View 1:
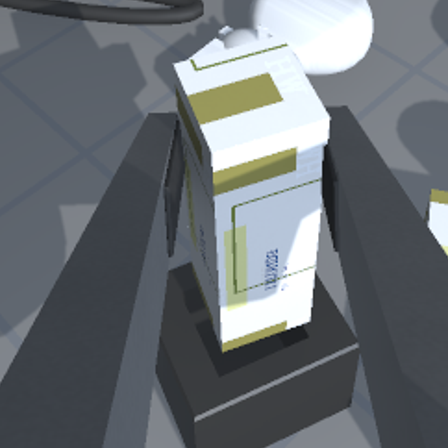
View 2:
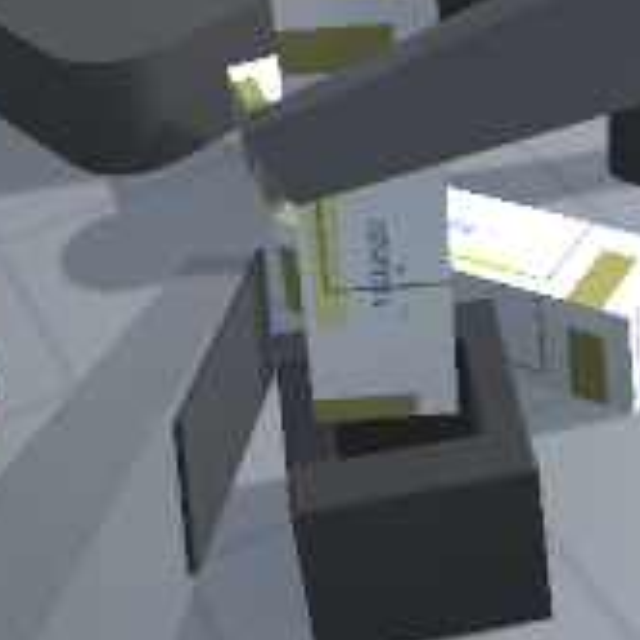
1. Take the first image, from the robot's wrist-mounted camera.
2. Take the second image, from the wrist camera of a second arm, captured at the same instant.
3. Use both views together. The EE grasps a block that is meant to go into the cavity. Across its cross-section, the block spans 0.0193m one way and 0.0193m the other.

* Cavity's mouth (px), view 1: (243, 314)
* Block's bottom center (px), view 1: (249, 295)
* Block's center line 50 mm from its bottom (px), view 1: (249, 152)
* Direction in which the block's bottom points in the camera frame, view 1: [0.04, 0.73, 0.69]
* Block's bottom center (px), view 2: (385, 369)
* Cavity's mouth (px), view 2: (401, 397)
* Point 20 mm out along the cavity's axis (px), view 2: (386, 282)
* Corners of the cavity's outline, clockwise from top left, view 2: (322, 362), (463, 338), (486, 434), (335, 460)
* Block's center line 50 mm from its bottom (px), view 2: (361, 64)
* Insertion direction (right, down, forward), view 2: [0.08, 0.87, 0.49]
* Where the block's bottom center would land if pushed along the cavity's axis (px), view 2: (387, 388)
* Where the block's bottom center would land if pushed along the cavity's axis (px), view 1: (249, 303)
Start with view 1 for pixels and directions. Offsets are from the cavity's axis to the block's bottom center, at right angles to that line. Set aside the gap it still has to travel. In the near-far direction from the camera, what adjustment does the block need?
Move it nearer the camera.
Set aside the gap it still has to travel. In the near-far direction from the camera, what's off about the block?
It's too far from the camera.
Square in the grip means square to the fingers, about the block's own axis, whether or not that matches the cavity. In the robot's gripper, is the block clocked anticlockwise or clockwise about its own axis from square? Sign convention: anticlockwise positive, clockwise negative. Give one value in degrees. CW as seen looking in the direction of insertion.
19
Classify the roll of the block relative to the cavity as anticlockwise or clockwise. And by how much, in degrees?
Clockwise, 5°
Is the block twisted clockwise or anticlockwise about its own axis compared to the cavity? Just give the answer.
Clockwise
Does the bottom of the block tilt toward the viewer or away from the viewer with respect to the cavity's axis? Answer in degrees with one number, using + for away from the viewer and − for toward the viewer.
3
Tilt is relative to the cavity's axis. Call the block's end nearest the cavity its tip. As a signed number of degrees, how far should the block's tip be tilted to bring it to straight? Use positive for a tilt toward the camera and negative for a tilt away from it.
+3°
